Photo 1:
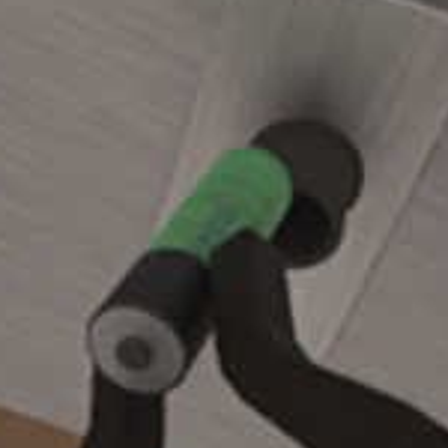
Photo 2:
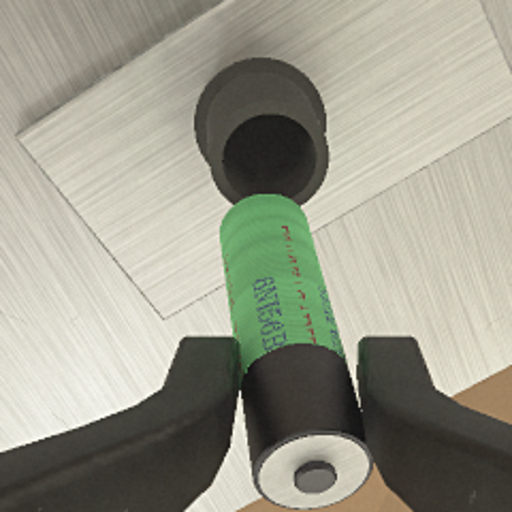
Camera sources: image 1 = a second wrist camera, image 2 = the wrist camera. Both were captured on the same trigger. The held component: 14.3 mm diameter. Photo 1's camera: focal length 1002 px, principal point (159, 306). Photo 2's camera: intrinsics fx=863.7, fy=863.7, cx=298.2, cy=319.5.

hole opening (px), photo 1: (288, 226)
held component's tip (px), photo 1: (250, 185)
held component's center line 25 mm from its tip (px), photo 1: (200, 257)
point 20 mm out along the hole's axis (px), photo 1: (271, 296)
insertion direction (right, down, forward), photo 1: [0.23, -0.61, 0.75]
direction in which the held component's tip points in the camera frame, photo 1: [0.36, -0.51, 0.78]
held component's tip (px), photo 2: (263, 231)
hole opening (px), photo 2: (269, 160)
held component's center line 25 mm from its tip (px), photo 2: (285, 332)
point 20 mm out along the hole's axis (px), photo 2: (283, 211)
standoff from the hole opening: 2 mm
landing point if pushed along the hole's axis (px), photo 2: (262, 224)
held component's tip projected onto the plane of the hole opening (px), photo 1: (252, 178)

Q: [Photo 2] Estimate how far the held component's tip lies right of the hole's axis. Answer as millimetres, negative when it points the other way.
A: -3

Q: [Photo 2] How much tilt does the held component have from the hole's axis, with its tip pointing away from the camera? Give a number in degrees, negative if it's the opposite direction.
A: -9

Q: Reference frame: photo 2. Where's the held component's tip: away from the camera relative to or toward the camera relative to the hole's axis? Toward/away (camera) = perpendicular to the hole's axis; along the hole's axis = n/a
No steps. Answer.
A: away

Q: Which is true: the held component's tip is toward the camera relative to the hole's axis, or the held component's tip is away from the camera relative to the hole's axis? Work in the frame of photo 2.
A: away

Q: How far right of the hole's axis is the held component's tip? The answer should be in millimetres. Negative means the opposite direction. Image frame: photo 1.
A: -8

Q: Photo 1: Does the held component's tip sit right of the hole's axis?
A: no
